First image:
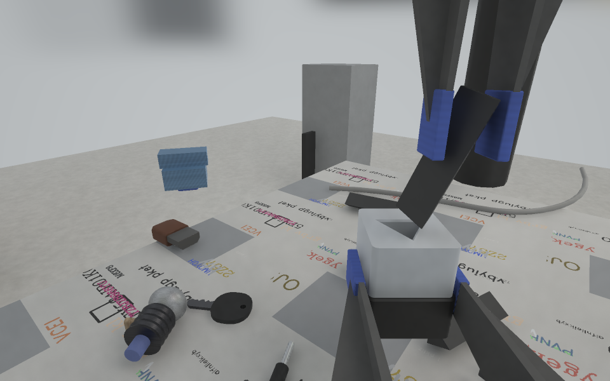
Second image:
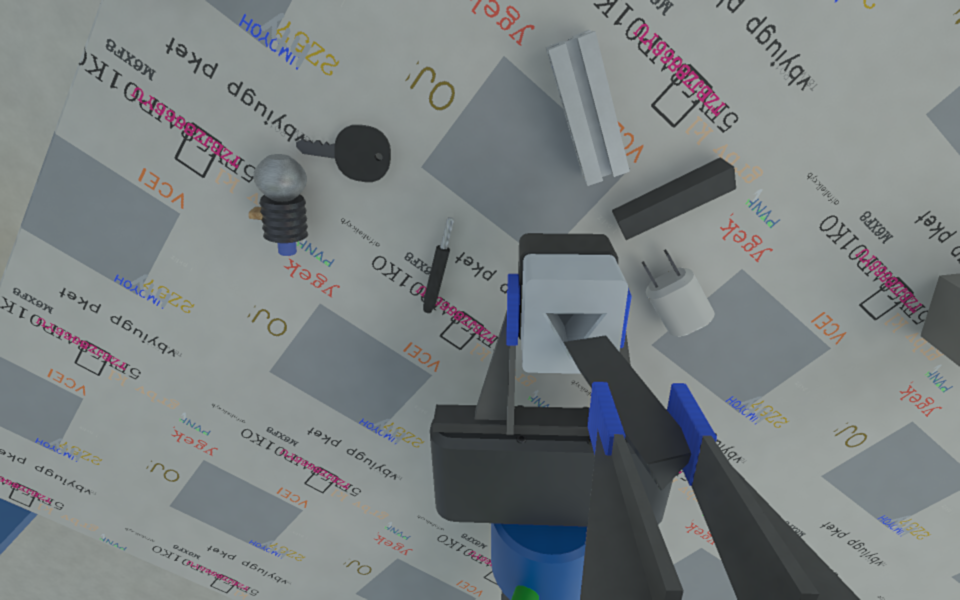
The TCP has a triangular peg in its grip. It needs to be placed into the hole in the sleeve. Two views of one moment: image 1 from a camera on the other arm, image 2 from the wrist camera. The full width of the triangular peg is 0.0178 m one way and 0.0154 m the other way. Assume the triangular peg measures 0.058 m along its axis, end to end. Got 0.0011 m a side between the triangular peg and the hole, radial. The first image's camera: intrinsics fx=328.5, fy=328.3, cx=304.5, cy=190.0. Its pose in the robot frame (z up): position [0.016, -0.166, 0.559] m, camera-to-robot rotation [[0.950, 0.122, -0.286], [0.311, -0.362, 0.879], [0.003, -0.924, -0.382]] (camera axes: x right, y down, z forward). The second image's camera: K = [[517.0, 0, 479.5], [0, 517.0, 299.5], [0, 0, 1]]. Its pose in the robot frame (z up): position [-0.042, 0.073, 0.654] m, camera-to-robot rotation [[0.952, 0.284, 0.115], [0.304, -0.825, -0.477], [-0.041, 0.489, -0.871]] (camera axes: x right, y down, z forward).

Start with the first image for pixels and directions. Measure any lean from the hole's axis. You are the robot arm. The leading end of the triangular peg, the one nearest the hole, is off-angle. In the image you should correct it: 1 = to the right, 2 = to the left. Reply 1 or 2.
1
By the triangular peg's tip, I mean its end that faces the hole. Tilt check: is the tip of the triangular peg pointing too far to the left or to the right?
left
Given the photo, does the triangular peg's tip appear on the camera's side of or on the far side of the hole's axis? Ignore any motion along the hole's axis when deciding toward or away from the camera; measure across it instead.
Camera's side
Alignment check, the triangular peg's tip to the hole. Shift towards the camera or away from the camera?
Away
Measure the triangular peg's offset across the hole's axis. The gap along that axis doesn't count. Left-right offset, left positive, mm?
-4.4 mm
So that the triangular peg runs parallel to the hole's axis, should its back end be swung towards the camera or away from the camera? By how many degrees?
0°
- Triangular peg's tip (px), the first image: (415, 217)
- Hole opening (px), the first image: (404, 225)
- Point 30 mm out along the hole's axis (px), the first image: (411, 164)
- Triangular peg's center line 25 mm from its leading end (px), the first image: (443, 169)
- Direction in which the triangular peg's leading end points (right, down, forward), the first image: [-0.33, 0.84, 0.43]
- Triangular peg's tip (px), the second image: (582, 348)
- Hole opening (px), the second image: (573, 328)
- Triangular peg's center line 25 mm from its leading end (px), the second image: (614, 393)
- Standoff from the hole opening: 6.6 mm
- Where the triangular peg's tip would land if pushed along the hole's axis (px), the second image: (579, 339)
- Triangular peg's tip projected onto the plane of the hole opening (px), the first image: (413, 230)
